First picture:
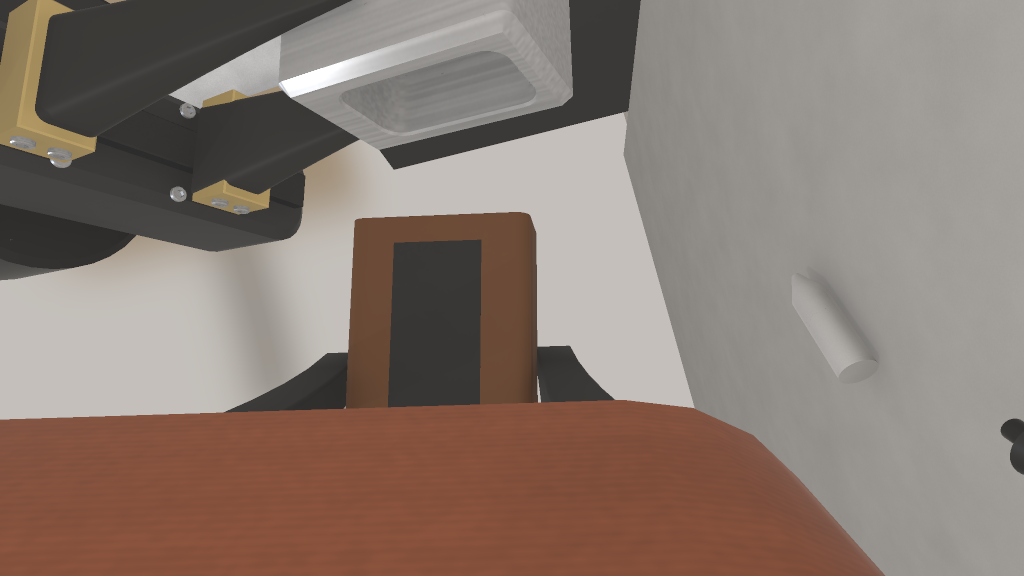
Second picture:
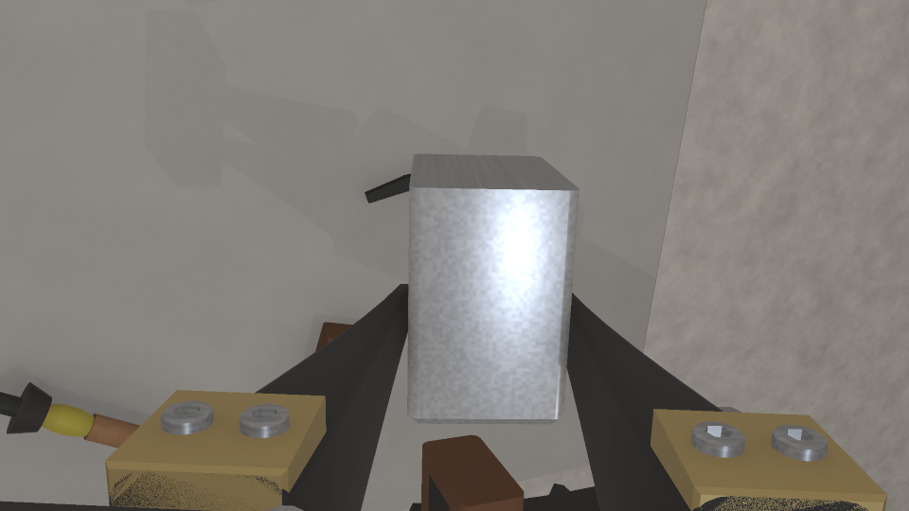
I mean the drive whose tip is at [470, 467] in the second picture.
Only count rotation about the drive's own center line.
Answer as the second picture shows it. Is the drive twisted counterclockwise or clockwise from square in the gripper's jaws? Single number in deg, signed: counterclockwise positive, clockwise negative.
-8
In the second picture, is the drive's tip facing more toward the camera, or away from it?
Toward
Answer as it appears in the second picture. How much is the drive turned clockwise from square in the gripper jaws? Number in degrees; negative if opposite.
8
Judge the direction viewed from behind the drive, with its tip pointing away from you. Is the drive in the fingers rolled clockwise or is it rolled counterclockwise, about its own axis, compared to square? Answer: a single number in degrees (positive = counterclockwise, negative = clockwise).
8
